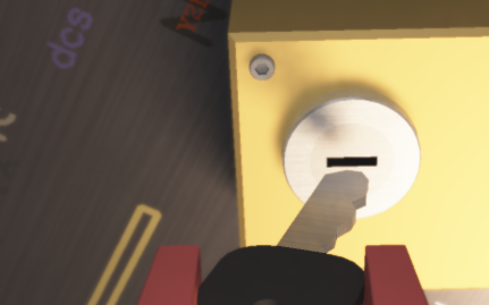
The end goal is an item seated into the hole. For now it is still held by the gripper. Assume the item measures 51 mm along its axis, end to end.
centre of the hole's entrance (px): (351, 161)
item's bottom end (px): (354, 175)
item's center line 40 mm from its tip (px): (284, 290)
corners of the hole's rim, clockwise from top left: (326, 156), (377, 155), (377, 166), (326, 167)
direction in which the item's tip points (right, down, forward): [0.29, -0.43, 0.85]
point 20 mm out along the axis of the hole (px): (360, 222)
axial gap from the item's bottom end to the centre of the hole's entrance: 6.1 mm
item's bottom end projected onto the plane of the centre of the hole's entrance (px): (352, 158)
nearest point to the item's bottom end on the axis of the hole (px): (354, 178)

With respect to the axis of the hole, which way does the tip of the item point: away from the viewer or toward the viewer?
away

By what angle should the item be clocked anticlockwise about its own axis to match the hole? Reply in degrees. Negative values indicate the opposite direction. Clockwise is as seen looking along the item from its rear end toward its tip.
1

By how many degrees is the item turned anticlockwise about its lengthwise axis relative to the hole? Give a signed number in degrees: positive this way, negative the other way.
-1

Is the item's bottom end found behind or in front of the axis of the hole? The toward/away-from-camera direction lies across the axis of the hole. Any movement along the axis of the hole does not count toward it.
in front

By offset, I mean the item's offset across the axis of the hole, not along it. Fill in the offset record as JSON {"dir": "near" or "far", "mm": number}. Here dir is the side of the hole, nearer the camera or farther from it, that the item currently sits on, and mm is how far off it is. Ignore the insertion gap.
{"dir": "near", "mm": 0.6}
